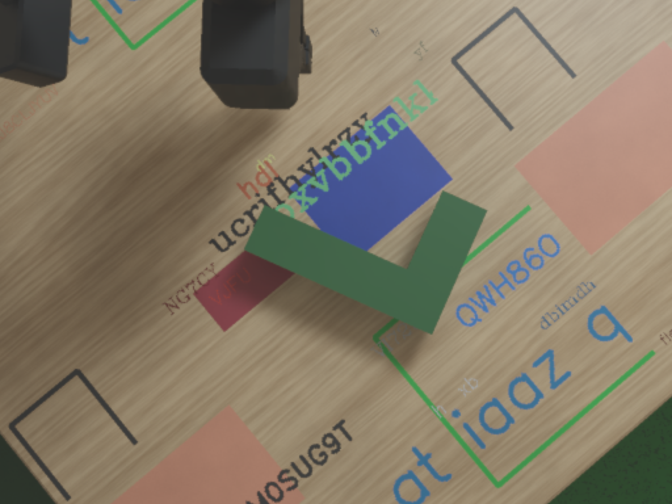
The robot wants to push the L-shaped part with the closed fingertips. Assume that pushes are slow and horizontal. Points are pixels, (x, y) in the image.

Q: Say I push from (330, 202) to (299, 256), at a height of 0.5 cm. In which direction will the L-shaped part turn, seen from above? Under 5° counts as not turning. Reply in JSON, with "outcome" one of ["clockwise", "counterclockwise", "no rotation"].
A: {"outcome": "counterclockwise"}
